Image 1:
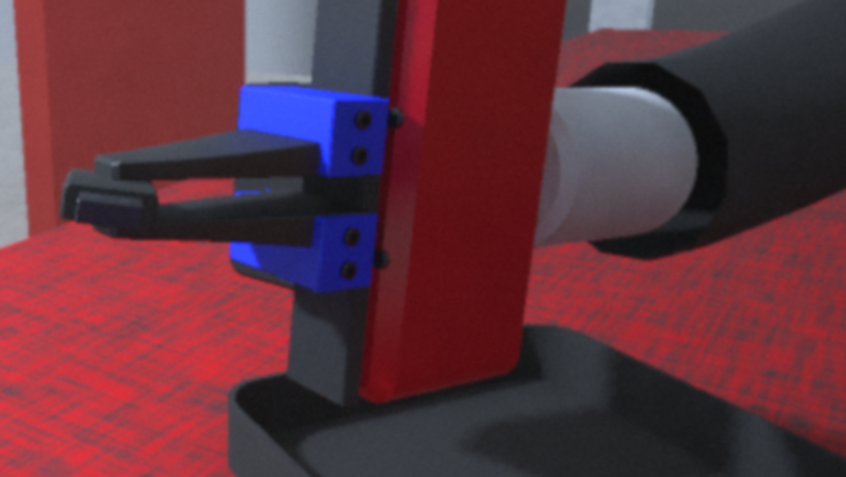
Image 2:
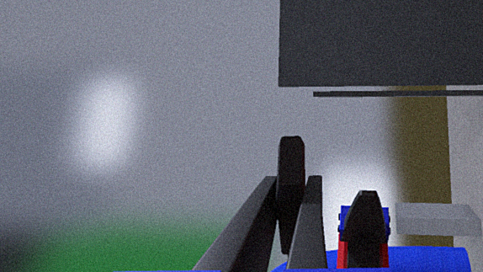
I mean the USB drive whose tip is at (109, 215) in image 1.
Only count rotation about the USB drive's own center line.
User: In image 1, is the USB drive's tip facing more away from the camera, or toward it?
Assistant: Toward
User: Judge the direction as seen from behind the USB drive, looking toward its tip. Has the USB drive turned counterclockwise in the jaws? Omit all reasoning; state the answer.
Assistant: Yes
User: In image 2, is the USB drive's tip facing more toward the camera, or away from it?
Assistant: Away
